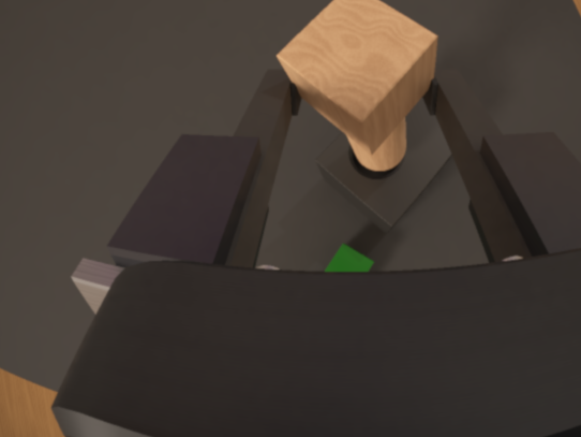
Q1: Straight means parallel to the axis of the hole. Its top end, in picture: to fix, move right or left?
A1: right
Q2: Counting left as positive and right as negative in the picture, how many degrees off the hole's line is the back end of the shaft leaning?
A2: 6.0°
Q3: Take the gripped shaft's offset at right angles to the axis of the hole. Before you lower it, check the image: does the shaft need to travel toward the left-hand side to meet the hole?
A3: Yes
